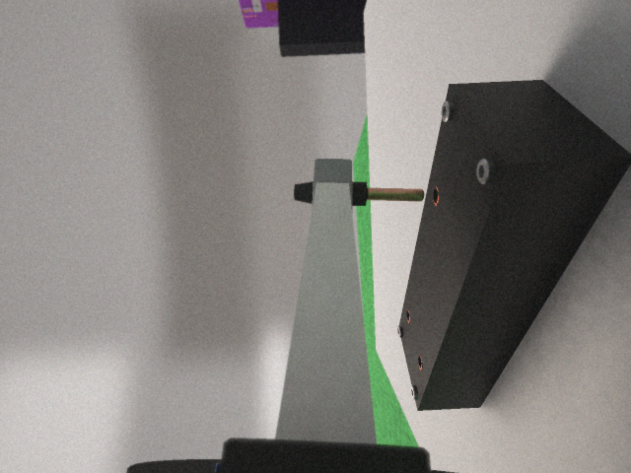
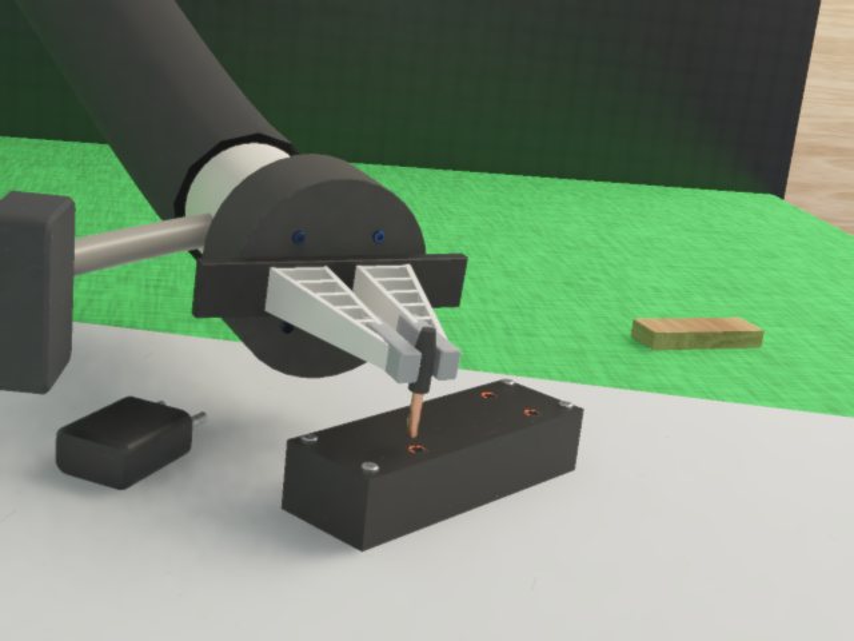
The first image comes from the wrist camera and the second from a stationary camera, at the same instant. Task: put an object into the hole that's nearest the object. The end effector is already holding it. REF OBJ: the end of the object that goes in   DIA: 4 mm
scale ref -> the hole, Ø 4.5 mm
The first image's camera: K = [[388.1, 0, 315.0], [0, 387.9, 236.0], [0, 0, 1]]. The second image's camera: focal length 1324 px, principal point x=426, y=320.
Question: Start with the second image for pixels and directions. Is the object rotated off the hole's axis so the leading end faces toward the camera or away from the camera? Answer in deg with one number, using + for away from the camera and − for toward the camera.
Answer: 4
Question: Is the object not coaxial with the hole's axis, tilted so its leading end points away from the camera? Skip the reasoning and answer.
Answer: Yes
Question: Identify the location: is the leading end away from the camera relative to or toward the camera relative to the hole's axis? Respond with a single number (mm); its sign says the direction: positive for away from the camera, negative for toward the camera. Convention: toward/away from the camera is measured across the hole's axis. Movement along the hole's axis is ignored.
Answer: -0.3
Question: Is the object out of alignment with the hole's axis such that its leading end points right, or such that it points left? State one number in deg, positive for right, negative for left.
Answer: -3
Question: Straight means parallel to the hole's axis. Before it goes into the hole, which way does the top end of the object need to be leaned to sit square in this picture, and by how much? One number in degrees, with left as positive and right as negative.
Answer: 3°
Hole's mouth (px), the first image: x=435, y=195
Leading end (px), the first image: x=423, y=195
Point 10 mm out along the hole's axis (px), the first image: x=404, y=197
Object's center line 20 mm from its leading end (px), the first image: x=359, y=193
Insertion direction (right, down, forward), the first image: [1.00, -0.05, 0.01]
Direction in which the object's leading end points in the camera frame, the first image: [1.00, 0.03, -0.04]
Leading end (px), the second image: x=410, y=436
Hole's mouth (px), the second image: x=418, y=449
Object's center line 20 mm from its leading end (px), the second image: x=419, y=384
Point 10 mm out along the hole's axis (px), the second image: x=421, y=423
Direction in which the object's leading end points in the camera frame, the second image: [-0.16, 0.92, 0.36]
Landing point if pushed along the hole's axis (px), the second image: x=409, y=448
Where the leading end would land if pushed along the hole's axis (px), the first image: x=438, y=194
